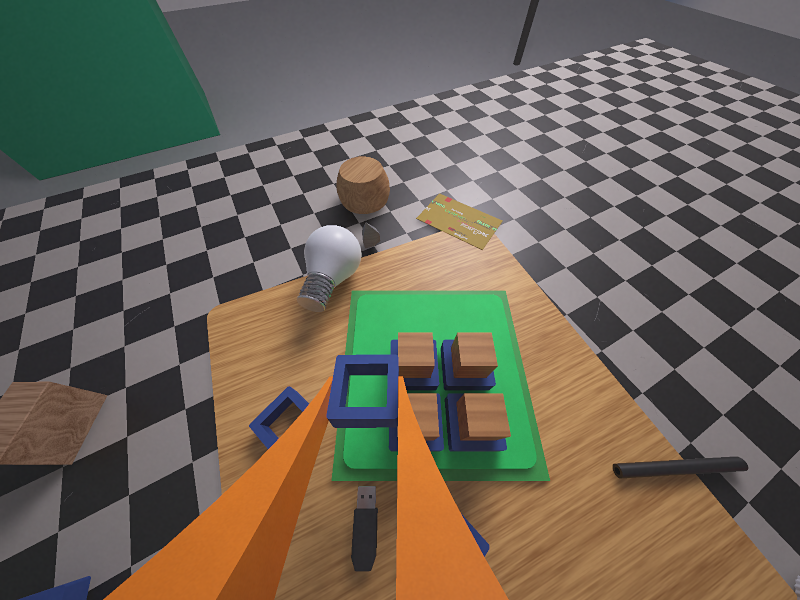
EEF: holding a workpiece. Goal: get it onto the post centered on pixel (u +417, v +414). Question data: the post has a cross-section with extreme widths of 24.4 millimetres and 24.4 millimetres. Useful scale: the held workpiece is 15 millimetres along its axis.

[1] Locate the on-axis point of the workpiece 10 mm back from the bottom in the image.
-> (365, 388)
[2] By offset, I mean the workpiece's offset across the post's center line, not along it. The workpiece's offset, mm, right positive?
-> -30 mm
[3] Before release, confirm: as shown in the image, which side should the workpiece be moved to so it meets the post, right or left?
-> Right
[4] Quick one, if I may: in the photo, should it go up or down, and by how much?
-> Down, 9 mm
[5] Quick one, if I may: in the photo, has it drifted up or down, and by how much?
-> Up, 9 mm
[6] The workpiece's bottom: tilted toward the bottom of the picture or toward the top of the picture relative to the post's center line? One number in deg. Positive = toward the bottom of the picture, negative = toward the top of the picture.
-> 10
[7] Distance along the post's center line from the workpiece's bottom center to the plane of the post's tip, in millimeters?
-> Can't tell exactly when looking along the axis: about 4 to 23 mm. A look from the side would settle it.
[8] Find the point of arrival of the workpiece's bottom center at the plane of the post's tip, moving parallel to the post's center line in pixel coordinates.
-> (369, 398)
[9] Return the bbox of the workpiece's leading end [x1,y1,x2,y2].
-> [331, 366, 398, 428]
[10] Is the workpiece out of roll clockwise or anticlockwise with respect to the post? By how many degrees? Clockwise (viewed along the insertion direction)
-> 0°
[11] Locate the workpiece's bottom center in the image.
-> (367, 395)
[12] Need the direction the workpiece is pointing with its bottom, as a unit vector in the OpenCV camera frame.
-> [0.01, 0.65, 0.76]
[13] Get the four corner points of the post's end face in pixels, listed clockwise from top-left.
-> (397, 393), (436, 393), (439, 436), (397, 436)
